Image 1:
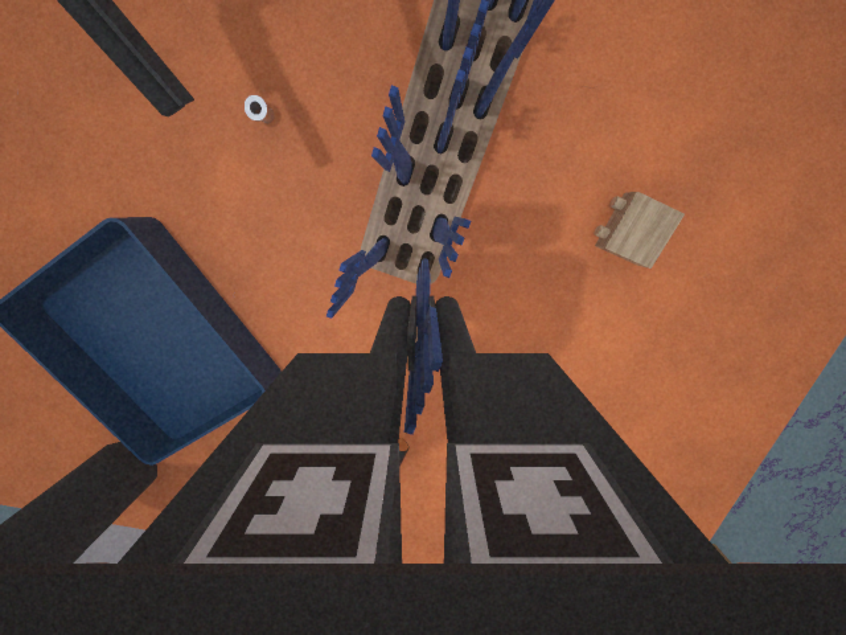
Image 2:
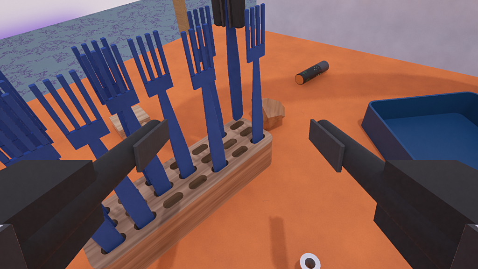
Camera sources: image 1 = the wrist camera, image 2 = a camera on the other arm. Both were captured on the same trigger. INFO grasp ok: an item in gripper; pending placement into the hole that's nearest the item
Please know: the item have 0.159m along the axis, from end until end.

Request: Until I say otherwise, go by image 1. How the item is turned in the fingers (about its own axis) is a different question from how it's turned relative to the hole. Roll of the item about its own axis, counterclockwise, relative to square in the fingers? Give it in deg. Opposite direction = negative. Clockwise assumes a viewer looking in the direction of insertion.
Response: -20
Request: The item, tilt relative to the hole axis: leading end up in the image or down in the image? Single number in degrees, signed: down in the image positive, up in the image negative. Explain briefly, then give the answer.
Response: Leading end at (422, 267)
50 mm back along its center line: (422, 284)
If it were straight, that would be at (423, 283)
The difference has a component of 0.6 px down in the image
At about 1.92 px/mm, that's 0.6 / 1.92 = 0.3 mm
Its rear end leans asin(0.3 / 50) = 0° that way
Answer: 0
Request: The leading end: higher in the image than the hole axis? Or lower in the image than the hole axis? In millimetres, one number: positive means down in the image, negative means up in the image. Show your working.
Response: Leading end at (422, 267), hole at (425, 264)
Gap along the axis ≈ 8.9 mm
Pushed straight in, it lands at (422, 265)
Its miss has a component of 1.0 px down in the image
Scale that way ≈ 1.48 px/mm
Offset = 1.0 / 1.48 = 0.7 mm
Answer: 0.7
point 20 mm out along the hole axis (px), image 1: (426, 269)
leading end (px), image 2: (238, 118)
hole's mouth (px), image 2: (237, 125)
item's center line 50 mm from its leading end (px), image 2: (234, 77)
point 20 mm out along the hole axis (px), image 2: (235, 110)
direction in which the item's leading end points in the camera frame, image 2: [0.06, 0.74, 0.67]
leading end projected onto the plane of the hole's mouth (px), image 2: (238, 125)
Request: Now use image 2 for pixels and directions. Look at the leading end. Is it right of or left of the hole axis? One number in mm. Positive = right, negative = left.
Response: 2.0
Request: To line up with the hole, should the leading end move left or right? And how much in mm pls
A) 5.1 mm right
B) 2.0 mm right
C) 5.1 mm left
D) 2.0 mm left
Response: D
